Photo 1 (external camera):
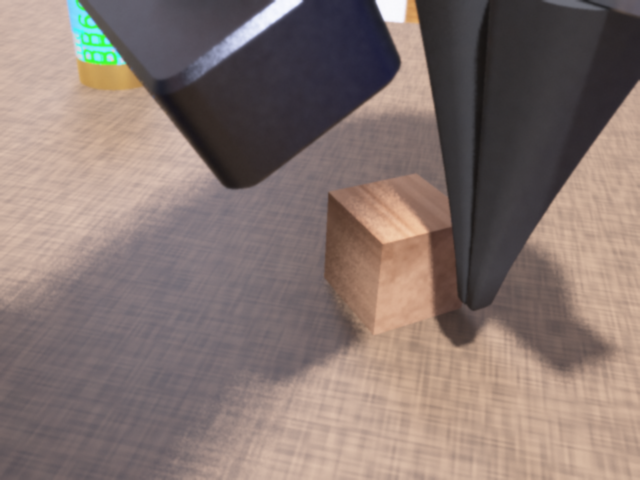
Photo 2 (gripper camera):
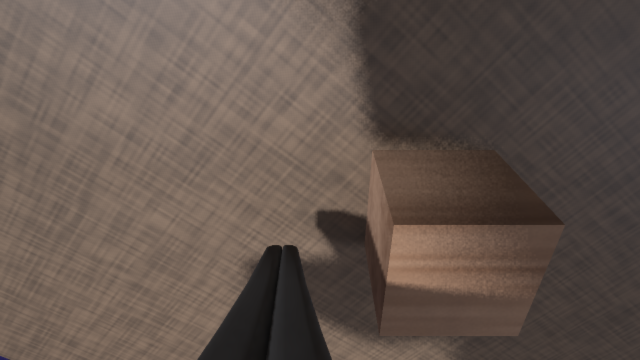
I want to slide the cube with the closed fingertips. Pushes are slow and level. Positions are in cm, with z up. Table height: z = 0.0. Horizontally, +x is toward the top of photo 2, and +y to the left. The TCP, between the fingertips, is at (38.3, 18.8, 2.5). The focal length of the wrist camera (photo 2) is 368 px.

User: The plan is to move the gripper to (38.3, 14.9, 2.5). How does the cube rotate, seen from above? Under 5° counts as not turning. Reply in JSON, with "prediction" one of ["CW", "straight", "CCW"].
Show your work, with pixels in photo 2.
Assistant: The push goes from (283, 253) to (439, 256).
In photo 2, it goes mostly right.
The center of mass is at (440, 237). Projected to the push's height, it's at (449, 256).
The push's line passes through the center of mass.
Pushing right, through the center of mass, slides it with almost no turn.
Answer: {"prediction": "straight"}

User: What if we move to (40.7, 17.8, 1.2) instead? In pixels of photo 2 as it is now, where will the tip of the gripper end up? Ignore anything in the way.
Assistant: (321, 143)
